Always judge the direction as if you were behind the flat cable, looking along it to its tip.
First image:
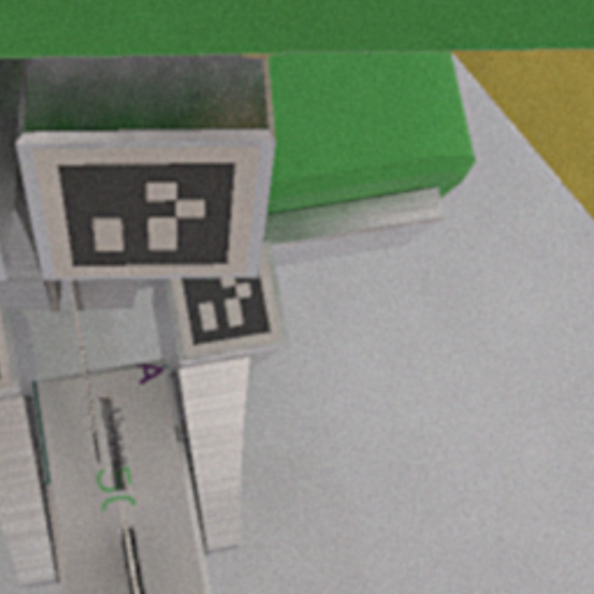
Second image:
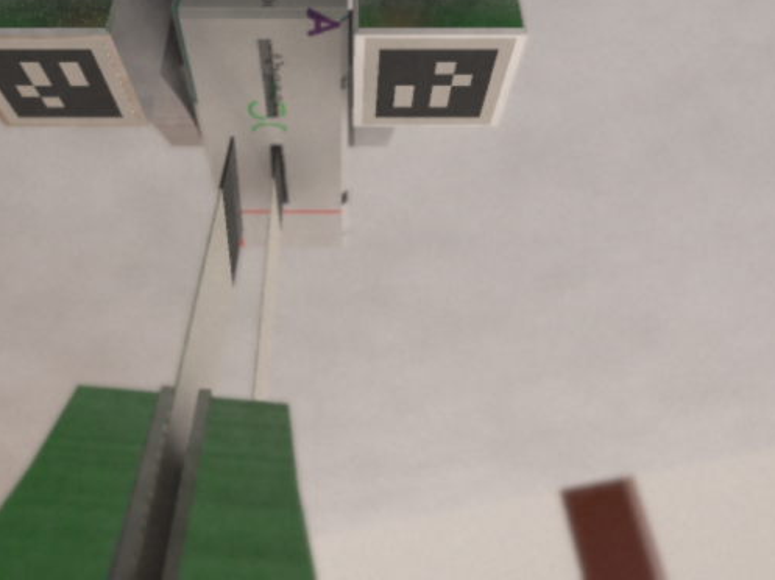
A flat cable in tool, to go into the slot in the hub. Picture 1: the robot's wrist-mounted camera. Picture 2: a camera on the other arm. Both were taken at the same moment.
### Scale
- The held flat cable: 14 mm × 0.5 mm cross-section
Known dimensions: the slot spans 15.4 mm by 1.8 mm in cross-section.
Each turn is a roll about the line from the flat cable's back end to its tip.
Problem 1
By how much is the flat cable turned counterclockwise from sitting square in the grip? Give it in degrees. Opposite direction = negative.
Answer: 9
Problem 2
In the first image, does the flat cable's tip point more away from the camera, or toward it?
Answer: away
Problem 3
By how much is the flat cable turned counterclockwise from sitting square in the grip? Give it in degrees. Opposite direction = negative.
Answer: 9
